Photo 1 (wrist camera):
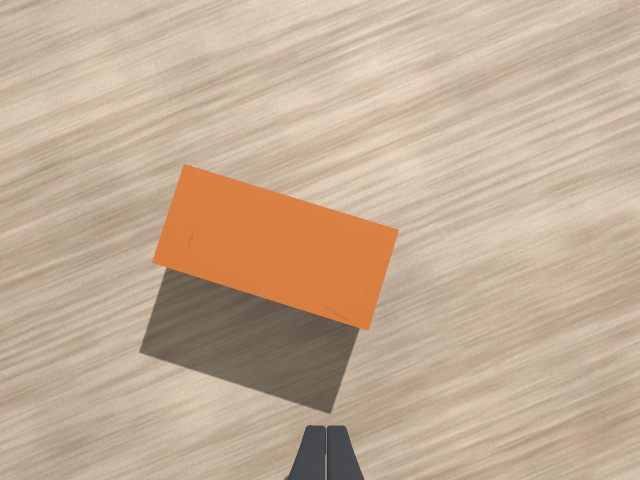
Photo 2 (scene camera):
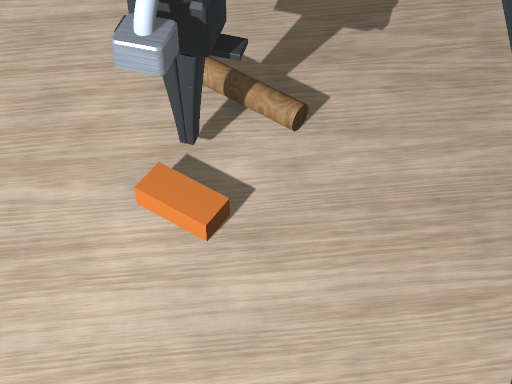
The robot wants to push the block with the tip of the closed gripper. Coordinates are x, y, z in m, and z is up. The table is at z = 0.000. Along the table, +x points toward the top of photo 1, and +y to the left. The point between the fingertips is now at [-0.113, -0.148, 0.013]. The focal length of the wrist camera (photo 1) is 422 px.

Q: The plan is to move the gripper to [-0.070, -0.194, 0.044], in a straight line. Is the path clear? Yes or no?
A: Yes

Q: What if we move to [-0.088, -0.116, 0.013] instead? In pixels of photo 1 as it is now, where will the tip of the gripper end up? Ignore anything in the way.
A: [225, 366]
